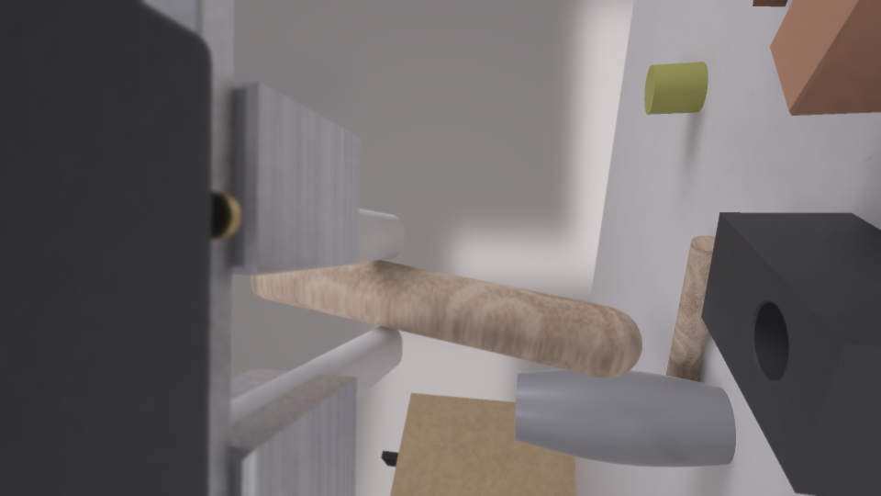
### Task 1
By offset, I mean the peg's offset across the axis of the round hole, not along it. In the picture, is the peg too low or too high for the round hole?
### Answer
It's too low in the picture.
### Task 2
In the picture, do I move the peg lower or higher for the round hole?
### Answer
Move it higher in the picture.
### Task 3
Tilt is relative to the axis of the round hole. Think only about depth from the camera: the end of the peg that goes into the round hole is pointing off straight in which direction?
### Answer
Away from the camera
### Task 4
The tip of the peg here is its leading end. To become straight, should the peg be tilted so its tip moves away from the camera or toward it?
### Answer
It should be tilted so its tip moves toward the camera.
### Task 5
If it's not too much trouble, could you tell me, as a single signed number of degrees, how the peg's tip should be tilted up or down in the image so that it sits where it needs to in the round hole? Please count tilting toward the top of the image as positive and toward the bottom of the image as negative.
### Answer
+9°
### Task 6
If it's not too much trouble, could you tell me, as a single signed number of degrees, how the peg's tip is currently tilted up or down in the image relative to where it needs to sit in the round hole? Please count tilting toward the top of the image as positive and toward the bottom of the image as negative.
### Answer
-9°
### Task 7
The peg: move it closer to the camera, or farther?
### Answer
Farther
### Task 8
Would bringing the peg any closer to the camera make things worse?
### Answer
Yes
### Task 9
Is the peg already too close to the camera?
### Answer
Yes
